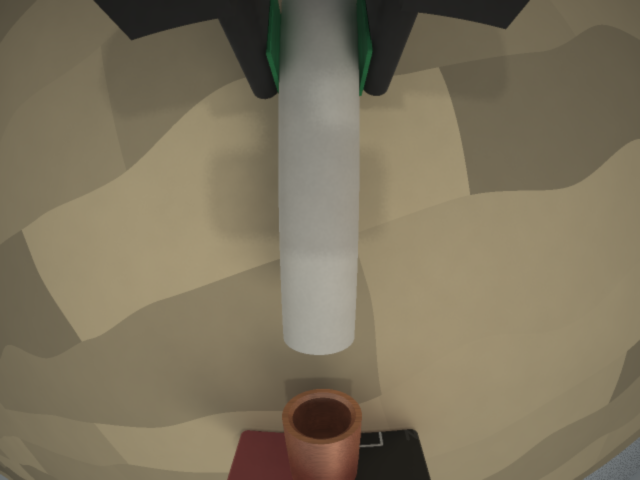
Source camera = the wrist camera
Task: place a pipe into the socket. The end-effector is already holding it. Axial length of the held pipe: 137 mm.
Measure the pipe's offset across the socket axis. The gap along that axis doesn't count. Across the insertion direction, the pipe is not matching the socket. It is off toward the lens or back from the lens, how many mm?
Toward the lens, 1.0 mm.
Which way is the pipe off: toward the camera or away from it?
Toward the camera, 1.0 mm.
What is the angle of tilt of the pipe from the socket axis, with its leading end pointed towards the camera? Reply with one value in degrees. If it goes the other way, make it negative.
2
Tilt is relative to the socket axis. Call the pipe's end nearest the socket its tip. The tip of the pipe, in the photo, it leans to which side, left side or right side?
left
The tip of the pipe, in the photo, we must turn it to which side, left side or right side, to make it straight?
right
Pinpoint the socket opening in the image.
(321, 414)
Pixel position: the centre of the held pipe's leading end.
(318, 335)
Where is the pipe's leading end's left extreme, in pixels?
(283, 335)
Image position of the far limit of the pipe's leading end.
(318, 320)
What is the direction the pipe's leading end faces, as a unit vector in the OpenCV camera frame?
[0.00, 0.98, 0.20]
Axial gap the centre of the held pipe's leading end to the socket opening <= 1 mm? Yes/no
No
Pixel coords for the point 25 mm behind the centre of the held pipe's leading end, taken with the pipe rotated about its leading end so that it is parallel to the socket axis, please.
(315, 246)
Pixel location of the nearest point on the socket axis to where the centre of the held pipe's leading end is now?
(319, 333)
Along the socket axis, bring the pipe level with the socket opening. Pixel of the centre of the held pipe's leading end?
(321, 416)
